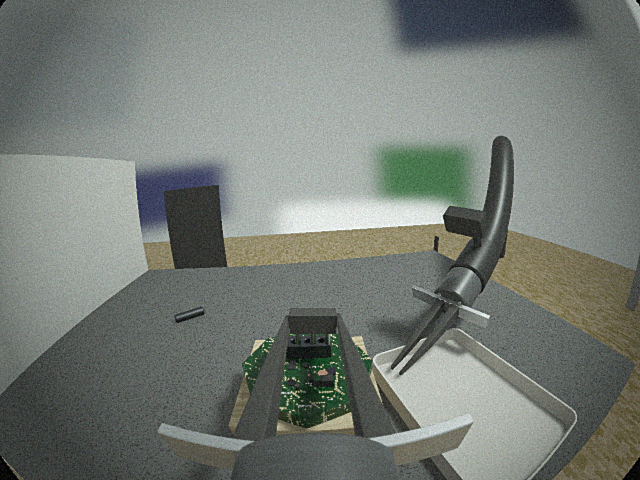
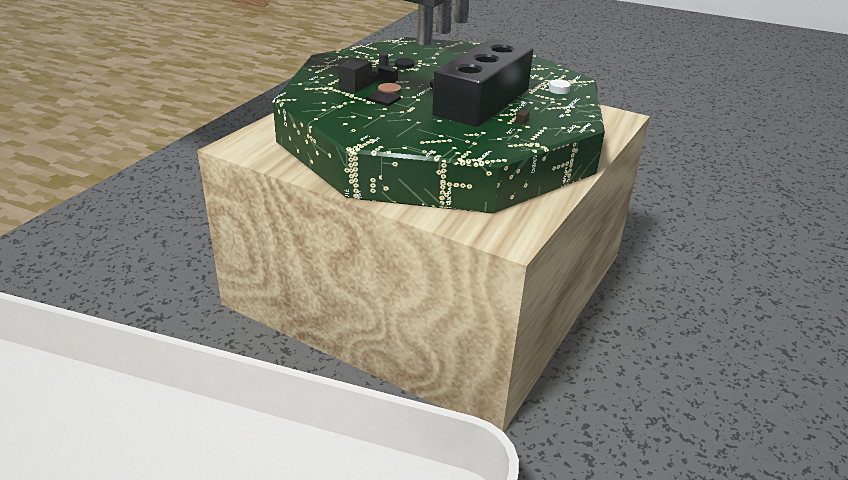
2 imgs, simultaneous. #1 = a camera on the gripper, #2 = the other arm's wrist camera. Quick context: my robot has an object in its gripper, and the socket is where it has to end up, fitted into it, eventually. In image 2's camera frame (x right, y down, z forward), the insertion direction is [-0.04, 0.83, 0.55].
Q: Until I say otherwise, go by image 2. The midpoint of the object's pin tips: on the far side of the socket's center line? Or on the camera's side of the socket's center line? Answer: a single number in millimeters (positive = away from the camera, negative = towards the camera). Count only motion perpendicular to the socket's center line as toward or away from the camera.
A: +1.7

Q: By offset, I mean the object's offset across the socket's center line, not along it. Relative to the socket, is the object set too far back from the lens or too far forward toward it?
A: Too far back from the lens, 1.7 mm.

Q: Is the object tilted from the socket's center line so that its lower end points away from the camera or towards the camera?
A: Away

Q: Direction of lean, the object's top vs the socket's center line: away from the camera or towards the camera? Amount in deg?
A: 3° towards

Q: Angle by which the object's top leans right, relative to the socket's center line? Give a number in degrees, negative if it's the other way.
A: 0

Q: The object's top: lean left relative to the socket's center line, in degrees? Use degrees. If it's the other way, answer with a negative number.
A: 0
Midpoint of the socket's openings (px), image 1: (307, 340)
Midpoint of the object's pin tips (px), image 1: (313, 343)
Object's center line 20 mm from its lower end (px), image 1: (312, 323)
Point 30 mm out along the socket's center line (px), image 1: (305, 312)
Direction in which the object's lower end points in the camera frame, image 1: [-0.01, 0.99, 0.17]
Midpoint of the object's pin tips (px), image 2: (443, 31)
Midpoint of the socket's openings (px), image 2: (486, 58)
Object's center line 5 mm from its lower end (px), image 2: (444, 15)
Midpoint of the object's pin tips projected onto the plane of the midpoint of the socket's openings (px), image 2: (442, 53)
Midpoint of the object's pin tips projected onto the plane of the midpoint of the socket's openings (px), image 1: (313, 349)
